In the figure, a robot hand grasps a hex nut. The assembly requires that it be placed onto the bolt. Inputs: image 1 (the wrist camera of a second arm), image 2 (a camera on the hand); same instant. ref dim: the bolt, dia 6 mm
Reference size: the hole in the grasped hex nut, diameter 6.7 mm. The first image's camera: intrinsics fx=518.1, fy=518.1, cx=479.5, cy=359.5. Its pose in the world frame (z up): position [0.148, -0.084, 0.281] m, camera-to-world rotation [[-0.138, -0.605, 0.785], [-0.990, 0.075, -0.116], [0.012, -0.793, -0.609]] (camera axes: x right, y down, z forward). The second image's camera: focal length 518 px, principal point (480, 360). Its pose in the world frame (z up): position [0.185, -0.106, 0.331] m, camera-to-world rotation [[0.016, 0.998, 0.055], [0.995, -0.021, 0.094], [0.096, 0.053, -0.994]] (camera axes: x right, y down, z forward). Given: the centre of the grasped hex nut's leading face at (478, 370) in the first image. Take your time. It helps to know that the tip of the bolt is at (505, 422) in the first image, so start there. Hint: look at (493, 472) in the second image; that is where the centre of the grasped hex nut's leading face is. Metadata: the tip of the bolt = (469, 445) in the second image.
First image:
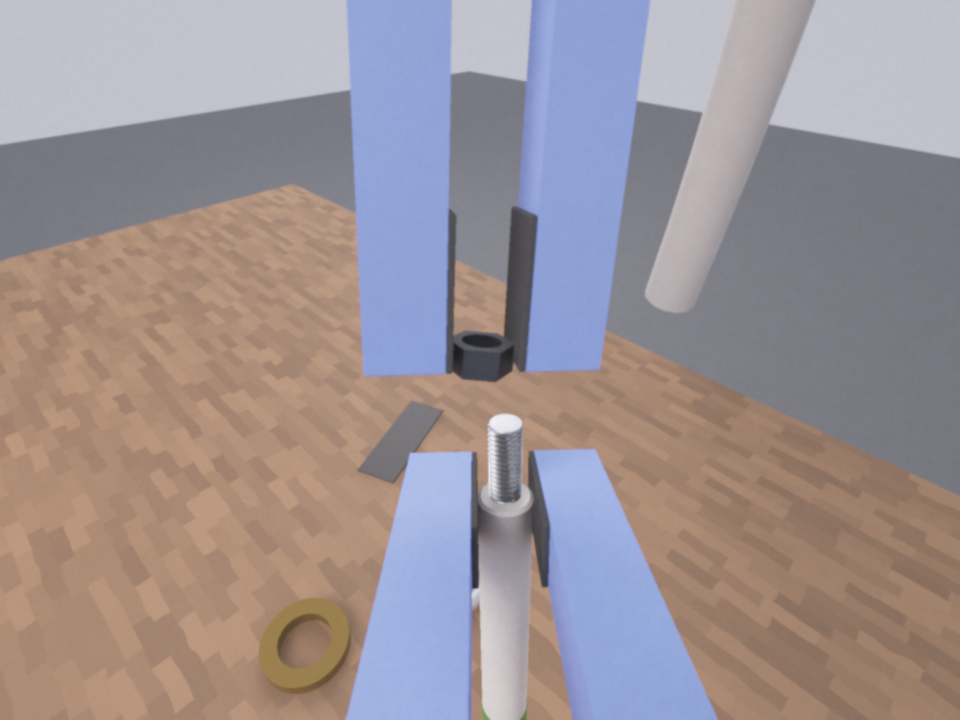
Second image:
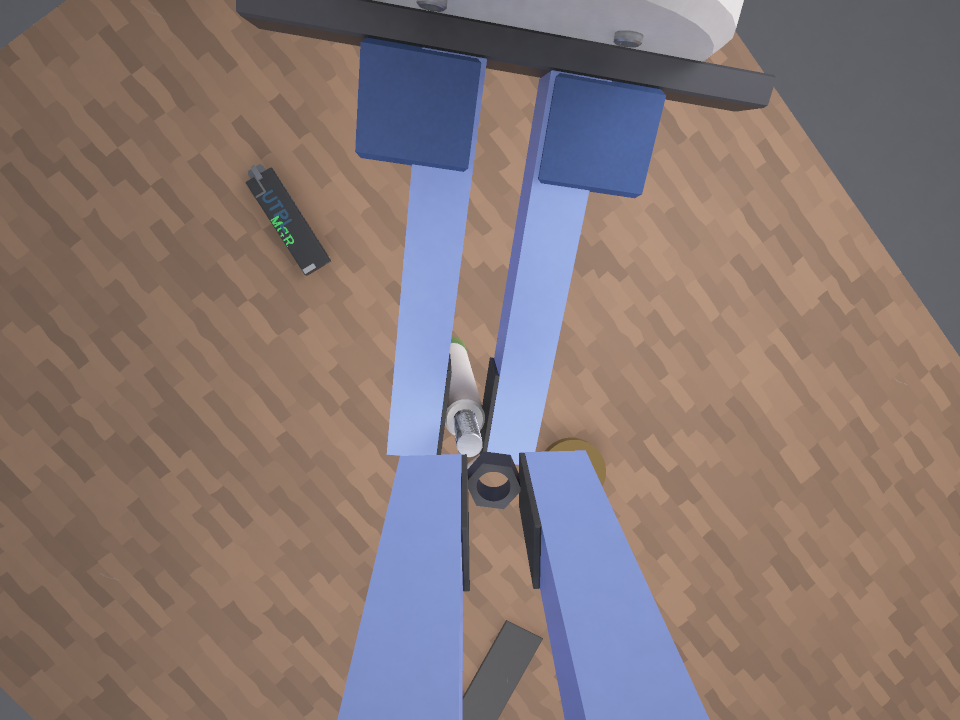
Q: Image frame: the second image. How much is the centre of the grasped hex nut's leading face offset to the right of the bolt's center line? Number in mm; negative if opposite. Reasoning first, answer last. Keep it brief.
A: Leading end at (493, 472), bolt at (469, 445)
Gap along the axis ≈ 9.4 mm
Pushed straight on, it lands at (488, 452)
Its miss has a component of 16.7 px to the right
Scale that way ≈ 4.52 px/mm
Offset = 16.7 / 4.52 = 3.7 mm
=> 3.7

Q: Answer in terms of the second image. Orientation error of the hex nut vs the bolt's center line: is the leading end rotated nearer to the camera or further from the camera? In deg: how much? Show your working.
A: If it were straight, the hex nut would be seen about 28° from end-on
It's seen about 31° from end-on
Its tail end leans 31 - 28 = 3° further from the camera, so its leading end points nearer to the camera
=> 3° nearer

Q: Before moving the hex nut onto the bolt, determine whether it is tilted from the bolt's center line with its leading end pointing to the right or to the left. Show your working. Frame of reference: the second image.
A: Leading end at (493, 472)
10 mm back along its center line: (493, 501)
If it were straight, that would be at (500, 498)
The difference has a component of 7.1 px to the left
At about 5.37 px/mm, that's 7.1 / 5.37 = 1.3 mm
Its tail end leans asin(1.3 / 10) = 7° that way, so its leading end points to the right
=> right

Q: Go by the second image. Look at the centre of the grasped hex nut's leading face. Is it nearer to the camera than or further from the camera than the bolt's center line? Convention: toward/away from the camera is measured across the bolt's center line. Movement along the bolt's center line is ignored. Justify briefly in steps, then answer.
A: The second image: leading end at (493, 472), bolt at (469, 445)
The first image: leading end at (478, 370), bolt at (505, 422)
Let g be the gap along the axis, d the offset away from the second image's camera, and s the offset to the right in the second image
s ≈ 3.7 mm
In the second image it looks 6.3 mm out along the axis: 0.42 g + 0.91 d - 0.03 s = 6.3
In the first image it looks 8.6 mm out along the axis: 0.84 g + 0.5 d - 0.2 s = 8.6
Solving: g = 9.5 mm, d = 2.6 mm
=> further
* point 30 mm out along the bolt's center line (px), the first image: (506, 246)
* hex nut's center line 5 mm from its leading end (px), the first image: (481, 341)
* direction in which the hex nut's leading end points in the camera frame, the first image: [-0.10, 0.93, 0.36]
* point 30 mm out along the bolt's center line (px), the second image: (483, 522)
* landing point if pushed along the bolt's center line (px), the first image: (479, 418)
